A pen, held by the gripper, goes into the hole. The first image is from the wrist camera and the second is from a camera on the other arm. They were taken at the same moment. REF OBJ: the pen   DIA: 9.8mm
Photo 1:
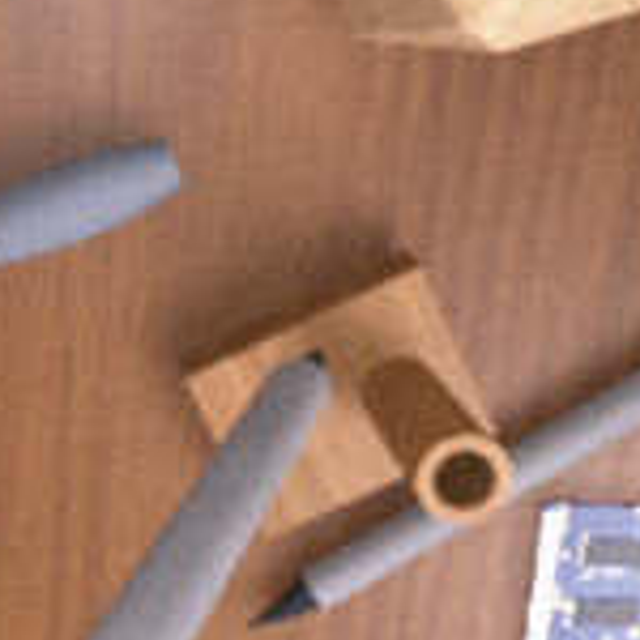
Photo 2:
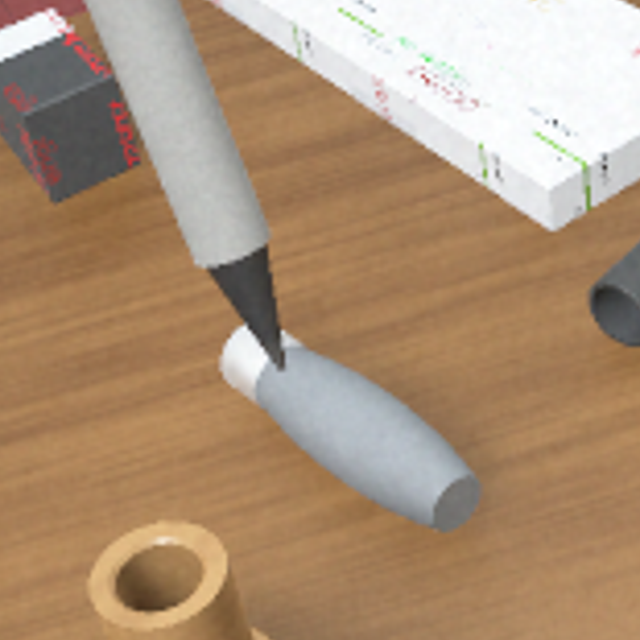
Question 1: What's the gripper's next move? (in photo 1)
Swing the pen's tail end 21° right and 5° up in the image, pivoting on its leading end. Move the pen 26 mm right and 23 mm down in the image. Then push it straight in.
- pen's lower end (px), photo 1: (320, 351)
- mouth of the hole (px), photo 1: (464, 480)
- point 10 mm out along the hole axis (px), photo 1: (480, 502)
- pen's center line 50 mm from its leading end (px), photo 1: (244, 472)
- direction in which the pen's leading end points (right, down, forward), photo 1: [0.37, -0.32, 0.87]
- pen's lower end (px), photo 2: (282, 369)
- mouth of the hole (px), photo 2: (158, 574)
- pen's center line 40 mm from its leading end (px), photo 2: (157, 63)
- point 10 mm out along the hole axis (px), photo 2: (135, 514)
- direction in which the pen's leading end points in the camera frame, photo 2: [0.34, 0.82, 0.45]
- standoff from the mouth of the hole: 0 mm
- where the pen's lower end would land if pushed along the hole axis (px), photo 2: (283, 371)
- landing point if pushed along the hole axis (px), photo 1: (319, 350)
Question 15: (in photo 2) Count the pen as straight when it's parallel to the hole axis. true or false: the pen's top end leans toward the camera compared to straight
false
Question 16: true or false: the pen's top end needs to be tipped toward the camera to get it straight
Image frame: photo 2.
true
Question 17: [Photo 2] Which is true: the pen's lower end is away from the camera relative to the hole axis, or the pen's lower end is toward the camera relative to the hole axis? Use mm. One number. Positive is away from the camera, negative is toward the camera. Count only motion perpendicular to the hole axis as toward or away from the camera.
27
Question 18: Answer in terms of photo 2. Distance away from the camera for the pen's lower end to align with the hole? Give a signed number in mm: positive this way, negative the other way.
-27
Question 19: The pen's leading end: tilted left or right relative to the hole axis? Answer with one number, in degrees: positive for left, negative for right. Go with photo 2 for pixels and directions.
-6
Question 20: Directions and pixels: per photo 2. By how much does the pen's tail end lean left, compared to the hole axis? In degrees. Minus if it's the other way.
6
